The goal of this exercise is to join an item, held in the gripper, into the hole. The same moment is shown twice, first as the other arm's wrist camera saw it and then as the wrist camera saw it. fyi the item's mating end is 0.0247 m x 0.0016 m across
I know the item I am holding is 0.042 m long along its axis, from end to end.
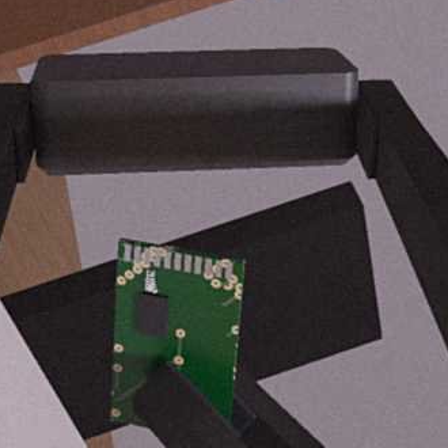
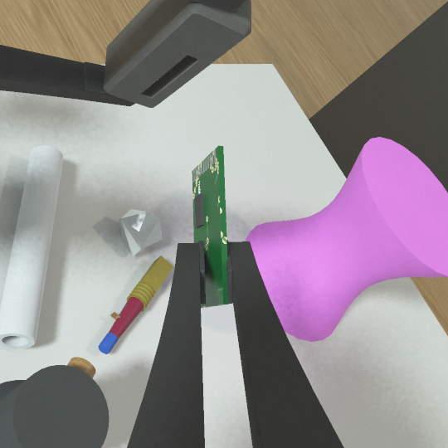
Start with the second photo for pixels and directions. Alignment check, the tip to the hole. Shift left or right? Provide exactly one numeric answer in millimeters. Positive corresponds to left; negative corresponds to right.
12.1
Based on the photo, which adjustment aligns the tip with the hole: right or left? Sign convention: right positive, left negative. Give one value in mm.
-12.1
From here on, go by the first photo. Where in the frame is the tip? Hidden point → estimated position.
(181, 249)
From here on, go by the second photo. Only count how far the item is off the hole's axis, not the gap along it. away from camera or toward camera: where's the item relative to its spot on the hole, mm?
away from camera, 3.1 mm
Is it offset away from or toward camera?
Away
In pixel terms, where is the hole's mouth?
(168, 78)
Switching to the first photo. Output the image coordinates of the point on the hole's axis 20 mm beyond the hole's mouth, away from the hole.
(163, 258)
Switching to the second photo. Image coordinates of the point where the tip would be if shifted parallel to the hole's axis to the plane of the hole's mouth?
(208, 85)
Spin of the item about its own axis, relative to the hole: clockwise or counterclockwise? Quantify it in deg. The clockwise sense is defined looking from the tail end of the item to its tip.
17° counterclockwise
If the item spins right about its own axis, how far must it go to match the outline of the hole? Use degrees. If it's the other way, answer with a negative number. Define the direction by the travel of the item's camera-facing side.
17
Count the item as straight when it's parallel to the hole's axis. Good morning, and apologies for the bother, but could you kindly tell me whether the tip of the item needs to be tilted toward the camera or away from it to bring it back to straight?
Away
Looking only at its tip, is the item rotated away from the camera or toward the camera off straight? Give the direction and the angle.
Toward the camera, 6°
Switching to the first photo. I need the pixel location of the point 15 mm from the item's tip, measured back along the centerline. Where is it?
(176, 317)
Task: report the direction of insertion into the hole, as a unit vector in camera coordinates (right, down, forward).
[-0.01, -0.98, -0.20]
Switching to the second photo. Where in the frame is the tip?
(206, 158)
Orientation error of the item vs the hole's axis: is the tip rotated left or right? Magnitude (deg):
3° left
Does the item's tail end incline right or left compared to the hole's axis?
Right
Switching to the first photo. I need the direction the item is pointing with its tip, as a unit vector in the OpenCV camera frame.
[0.06, -0.95, -0.30]
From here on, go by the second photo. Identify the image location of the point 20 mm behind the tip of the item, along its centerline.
(208, 227)
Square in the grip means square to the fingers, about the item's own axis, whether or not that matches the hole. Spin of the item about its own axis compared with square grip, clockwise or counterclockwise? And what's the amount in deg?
17° clockwise
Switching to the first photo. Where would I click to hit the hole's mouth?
(161, 150)
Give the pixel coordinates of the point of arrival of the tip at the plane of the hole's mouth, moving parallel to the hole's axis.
(179, 129)
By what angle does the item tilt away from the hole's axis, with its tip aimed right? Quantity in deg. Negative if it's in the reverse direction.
4
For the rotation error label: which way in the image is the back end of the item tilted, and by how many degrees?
Left, 4°
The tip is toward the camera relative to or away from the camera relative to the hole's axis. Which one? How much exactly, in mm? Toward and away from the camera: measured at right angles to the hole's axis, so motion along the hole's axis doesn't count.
12.1 mm away
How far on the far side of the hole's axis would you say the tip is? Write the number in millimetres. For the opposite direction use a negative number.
12.1
